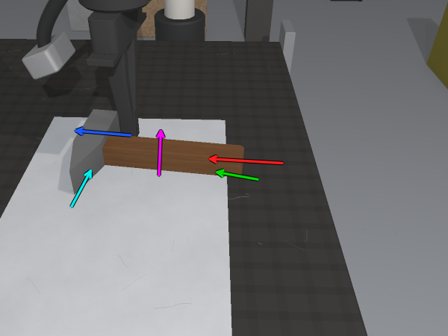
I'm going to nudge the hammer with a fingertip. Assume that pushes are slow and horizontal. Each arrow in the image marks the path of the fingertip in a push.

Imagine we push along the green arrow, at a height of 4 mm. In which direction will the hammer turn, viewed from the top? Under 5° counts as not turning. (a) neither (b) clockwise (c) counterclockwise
a
